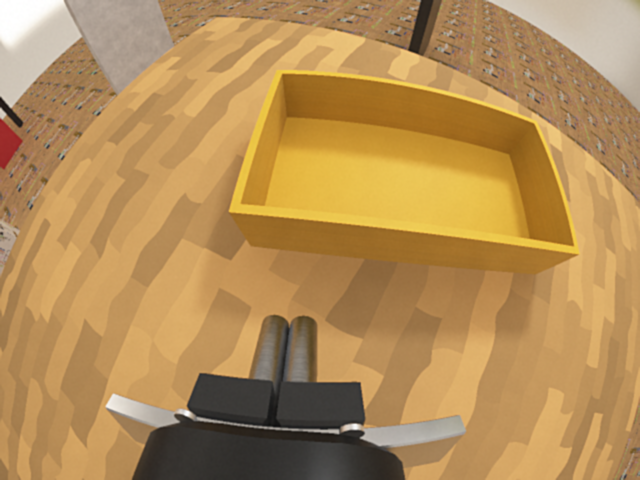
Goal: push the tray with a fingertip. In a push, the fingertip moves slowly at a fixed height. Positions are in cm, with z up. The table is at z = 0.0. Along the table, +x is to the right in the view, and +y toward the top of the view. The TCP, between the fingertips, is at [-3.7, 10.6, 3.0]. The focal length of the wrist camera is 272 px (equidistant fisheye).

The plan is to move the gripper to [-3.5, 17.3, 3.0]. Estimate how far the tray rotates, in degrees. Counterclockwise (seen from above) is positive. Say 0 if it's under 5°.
-14

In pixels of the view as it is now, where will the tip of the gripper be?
[299, 175]

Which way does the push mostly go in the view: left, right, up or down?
up
